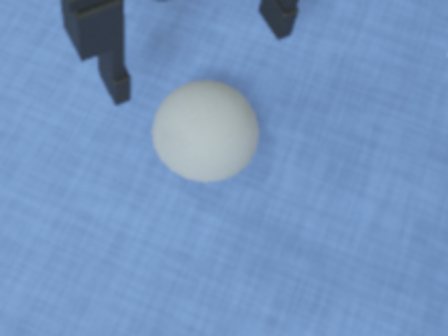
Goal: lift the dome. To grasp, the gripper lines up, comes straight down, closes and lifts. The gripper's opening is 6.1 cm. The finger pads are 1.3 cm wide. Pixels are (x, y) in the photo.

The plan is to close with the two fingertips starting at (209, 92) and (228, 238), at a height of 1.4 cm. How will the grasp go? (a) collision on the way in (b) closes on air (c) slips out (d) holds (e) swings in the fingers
a
